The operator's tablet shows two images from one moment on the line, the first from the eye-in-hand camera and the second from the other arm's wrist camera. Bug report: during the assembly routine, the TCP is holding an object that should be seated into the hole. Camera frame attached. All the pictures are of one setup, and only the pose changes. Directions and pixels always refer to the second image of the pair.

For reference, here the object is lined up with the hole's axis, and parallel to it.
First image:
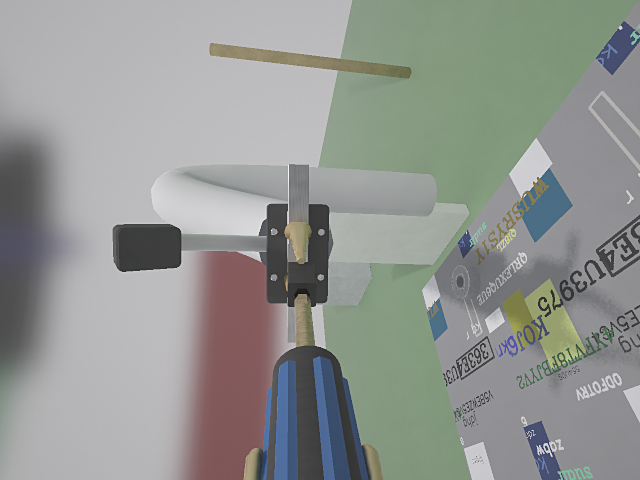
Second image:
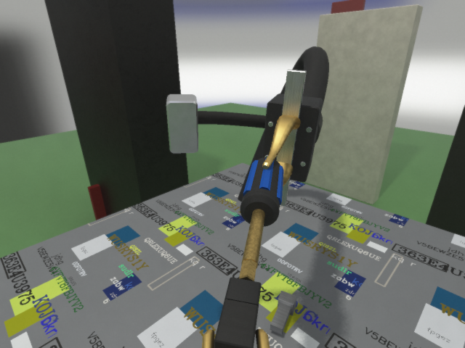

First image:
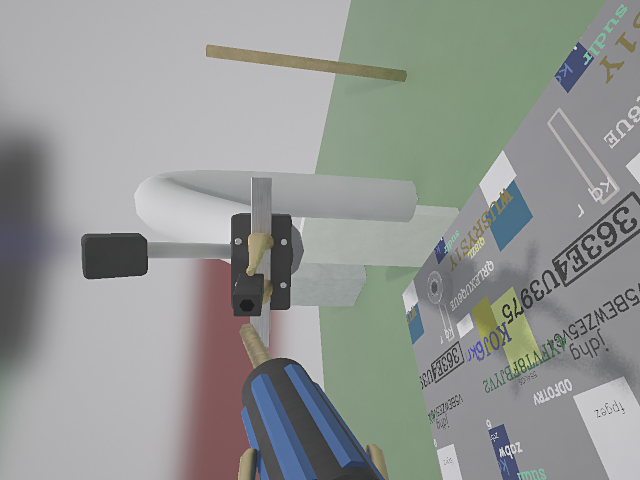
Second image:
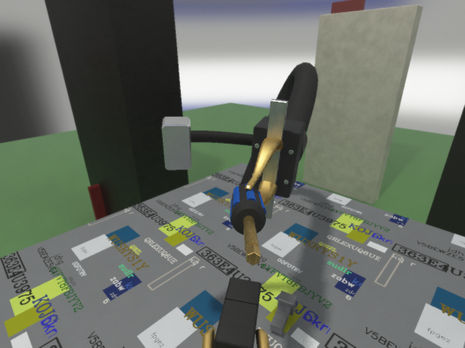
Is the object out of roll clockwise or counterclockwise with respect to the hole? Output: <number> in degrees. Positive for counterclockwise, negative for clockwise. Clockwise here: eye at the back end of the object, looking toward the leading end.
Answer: 2
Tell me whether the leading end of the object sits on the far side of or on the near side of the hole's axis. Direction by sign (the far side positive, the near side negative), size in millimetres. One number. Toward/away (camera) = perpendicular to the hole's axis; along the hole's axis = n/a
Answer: 2
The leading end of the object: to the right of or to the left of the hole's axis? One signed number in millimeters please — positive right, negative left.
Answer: 1
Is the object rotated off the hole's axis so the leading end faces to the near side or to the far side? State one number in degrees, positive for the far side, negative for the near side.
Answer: -17
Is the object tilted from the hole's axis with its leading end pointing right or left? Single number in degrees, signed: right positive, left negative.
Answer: 8

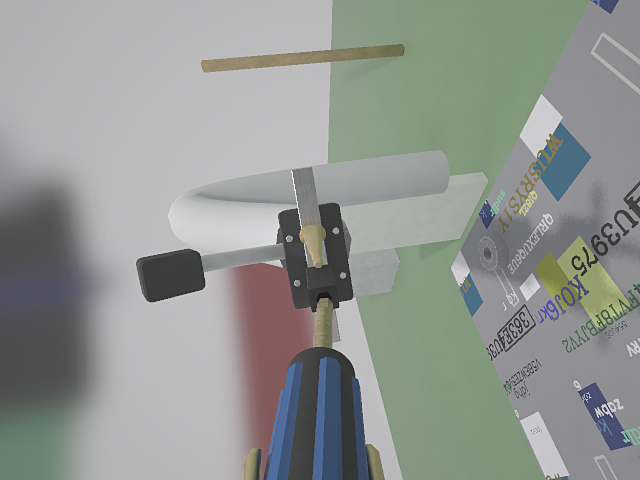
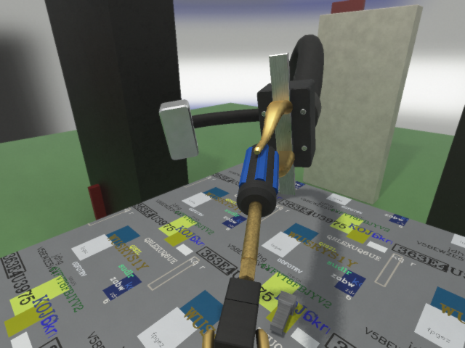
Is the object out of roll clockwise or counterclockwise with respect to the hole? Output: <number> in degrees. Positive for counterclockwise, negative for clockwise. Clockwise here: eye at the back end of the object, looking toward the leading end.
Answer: -2
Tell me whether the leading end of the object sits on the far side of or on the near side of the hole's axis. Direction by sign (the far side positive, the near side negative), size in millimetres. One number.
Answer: 0
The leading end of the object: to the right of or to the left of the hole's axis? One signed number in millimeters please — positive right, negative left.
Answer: 0
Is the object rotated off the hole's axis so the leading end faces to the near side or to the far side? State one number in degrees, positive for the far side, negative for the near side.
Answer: 6
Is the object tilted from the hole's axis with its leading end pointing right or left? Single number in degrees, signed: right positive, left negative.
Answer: 3
